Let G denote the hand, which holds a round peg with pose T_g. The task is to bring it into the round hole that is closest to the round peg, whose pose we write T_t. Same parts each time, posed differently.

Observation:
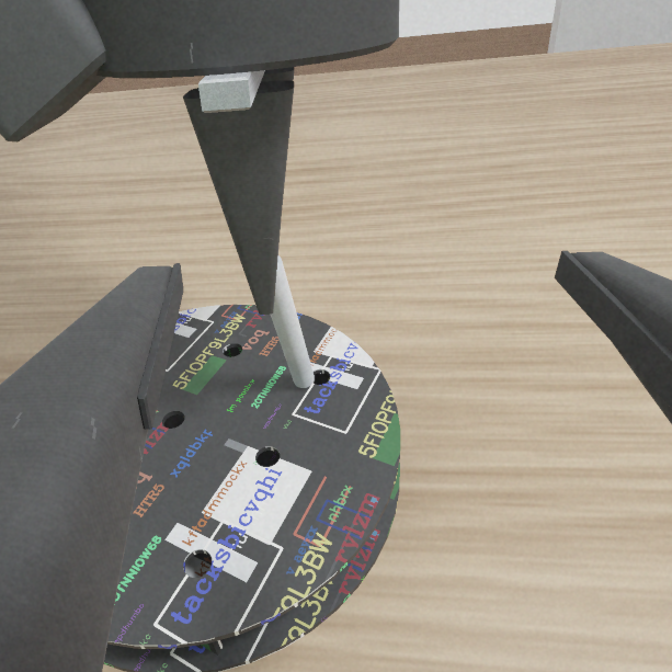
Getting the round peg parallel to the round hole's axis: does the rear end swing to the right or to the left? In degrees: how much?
Right, 5 degrees

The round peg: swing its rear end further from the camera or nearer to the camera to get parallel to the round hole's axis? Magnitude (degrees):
Further, 17 degrees

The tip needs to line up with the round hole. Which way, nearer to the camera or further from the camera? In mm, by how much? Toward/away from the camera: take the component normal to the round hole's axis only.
Further, 3 mm

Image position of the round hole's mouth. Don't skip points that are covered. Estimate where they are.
[319, 376]

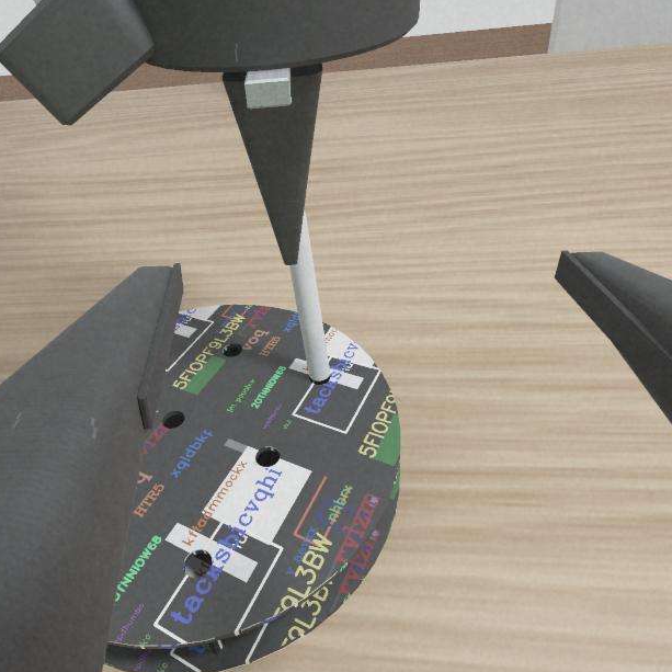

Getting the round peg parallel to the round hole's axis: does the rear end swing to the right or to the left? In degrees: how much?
Right, 3 degrees

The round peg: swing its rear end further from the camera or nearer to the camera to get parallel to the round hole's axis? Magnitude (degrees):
Nearer, 1 degree

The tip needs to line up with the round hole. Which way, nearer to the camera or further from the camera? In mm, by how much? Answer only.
0 mm

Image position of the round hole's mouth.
[319, 376]

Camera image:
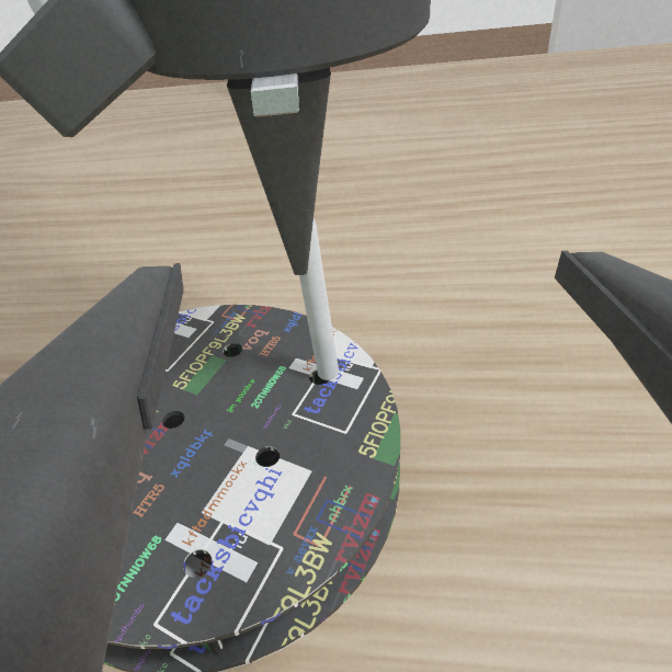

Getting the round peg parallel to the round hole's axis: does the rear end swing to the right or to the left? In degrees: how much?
Right, 3 degrees

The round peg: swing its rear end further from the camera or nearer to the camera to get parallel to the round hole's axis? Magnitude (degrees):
Further, 5 degrees

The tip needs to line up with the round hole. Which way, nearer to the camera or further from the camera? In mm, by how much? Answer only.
0 mm

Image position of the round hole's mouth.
[319, 376]

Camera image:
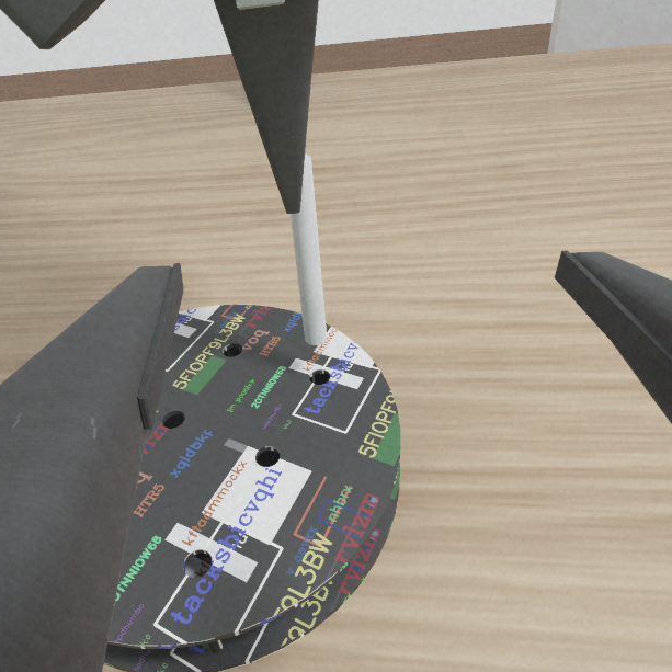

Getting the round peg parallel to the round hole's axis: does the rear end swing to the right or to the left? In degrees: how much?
0 degrees

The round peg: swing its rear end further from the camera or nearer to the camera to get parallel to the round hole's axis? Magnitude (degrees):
0 degrees

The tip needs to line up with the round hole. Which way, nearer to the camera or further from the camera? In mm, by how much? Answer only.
0 mm

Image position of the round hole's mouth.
[319, 376]

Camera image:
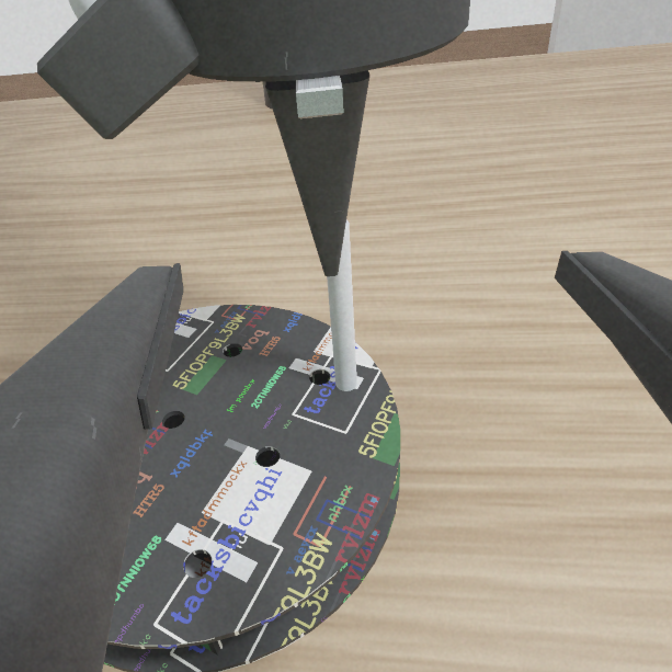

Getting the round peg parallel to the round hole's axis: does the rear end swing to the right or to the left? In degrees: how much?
0 degrees

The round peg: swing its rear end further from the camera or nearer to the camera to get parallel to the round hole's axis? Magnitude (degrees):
Further, 1 degree

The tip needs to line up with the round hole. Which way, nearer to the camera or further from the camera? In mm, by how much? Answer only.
Further, 5 mm

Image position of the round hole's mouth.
[319, 376]

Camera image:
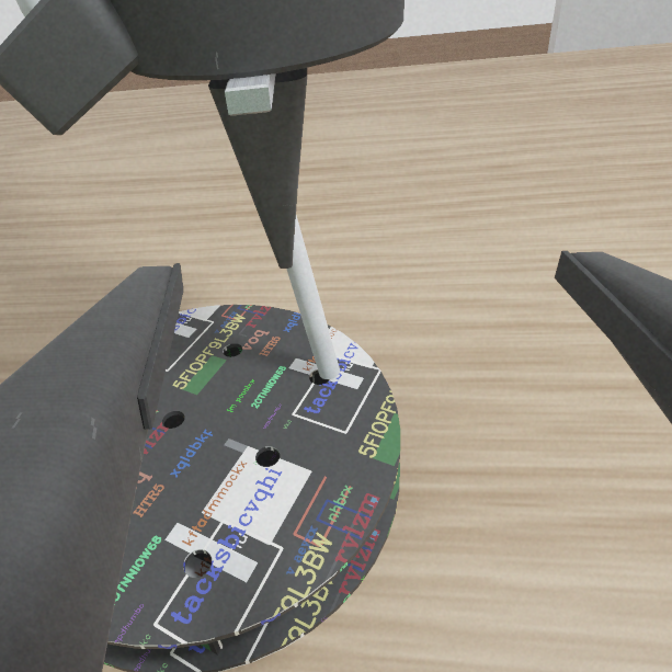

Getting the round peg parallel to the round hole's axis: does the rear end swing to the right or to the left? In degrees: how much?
Right, 8 degrees

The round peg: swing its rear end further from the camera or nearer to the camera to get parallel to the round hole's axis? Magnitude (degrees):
0 degrees

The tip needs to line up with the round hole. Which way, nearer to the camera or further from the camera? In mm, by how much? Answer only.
Nearer, 1 mm

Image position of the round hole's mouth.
[319, 376]

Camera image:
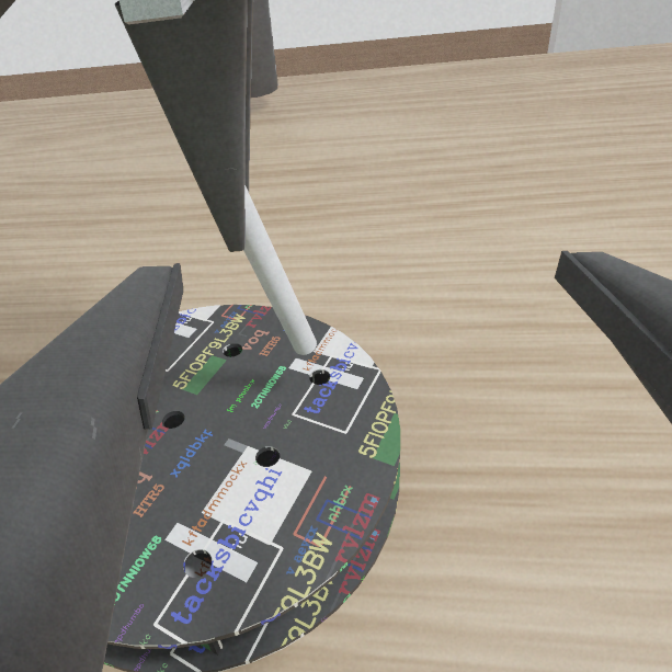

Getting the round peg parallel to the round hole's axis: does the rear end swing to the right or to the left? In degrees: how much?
Right, 12 degrees

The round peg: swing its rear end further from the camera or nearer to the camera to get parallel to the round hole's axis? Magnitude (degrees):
Further, 11 degrees

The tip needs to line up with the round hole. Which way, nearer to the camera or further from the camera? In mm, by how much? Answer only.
Further, 11 mm

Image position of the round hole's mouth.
[319, 376]

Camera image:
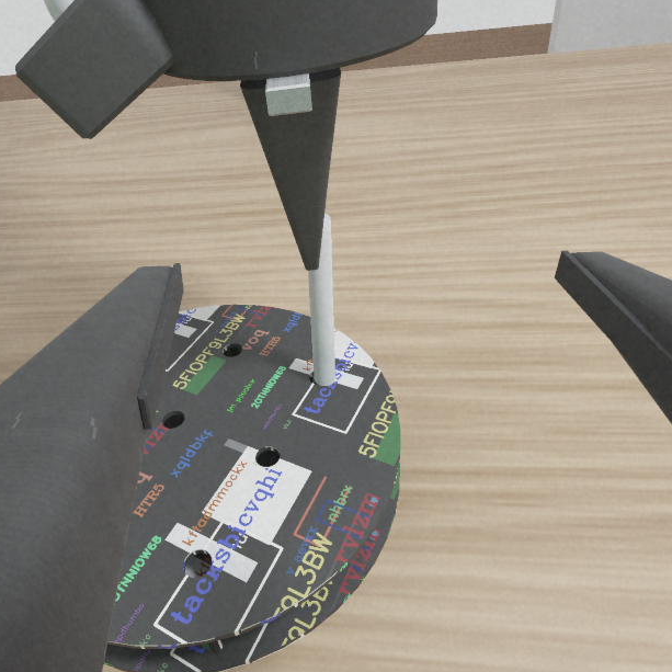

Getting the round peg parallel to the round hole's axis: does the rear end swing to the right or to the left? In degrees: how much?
Left, 2 degrees

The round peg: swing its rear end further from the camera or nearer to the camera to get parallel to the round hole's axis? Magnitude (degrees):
0 degrees

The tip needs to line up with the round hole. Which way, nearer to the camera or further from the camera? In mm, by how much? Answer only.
Further, 1 mm

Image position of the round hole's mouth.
[319, 376]
